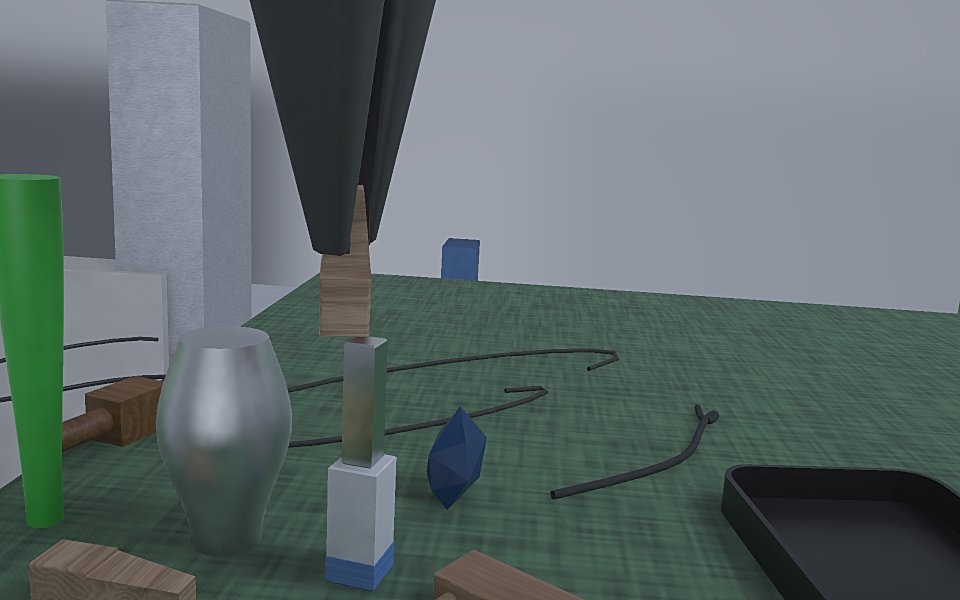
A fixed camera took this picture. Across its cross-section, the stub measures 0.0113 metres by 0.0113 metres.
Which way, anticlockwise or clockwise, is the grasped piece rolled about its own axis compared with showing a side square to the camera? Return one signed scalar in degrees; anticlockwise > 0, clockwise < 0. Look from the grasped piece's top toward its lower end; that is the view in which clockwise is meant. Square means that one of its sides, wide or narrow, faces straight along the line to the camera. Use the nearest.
2
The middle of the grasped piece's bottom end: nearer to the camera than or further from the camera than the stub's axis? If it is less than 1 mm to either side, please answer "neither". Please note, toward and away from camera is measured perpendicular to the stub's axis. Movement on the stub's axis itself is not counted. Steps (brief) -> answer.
Lower end at (343, 328), stub at (366, 340)
Gap along the axis ≈ 1.1 mm
Pushed straight on, it lands at (343, 330)
Its miss has a component of 8.9 px further from the camera
Scale that way ≈ 0.75 px/mm
Offset = 8.9 / 0.75 = 11.9 mm
Final answer: further
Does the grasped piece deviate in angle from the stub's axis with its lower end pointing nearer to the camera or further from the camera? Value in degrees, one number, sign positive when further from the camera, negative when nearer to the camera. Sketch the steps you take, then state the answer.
If it were straight, the grasped piece would be seen about 75° from end-on
It's seen about 69° from end-on
Its top leans 75 - 69 = 6° nearer to the camera, so its lower end points further from the camera
Final answer: 6
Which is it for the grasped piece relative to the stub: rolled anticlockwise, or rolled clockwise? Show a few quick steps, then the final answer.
Across its lower end, its midline runs from (319, 327) to (368, 328)
Matched to the stub, that would run from (321, 323) to (366, 332)
So it's rolled about 26° anticlockwise
Final answer: anticlockwise
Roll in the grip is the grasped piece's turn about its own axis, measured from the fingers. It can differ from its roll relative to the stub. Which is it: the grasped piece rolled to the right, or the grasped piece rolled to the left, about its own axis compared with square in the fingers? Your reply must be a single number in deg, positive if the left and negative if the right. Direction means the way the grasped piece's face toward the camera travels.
-26
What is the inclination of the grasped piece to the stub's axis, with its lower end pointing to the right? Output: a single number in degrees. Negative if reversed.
-1
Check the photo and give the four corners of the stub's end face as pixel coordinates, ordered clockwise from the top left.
(346, 341), (358, 335), (385, 338), (373, 345)
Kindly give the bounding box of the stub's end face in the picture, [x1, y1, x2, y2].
[346, 335, 385, 345]
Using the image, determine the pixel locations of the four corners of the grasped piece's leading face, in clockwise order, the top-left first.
(319, 319), (367, 319), (369, 337), (319, 336)
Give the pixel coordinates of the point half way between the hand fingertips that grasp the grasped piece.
(345, 248)
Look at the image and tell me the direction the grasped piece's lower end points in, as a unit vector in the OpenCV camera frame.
[-0.08, 0.94, 0.32]
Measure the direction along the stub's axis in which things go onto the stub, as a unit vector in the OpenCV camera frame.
[-0.06, 0.98, 0.21]
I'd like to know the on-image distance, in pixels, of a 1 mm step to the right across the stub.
2.9
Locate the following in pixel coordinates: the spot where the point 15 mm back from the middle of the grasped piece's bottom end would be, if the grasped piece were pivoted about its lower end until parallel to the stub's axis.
(344, 286)
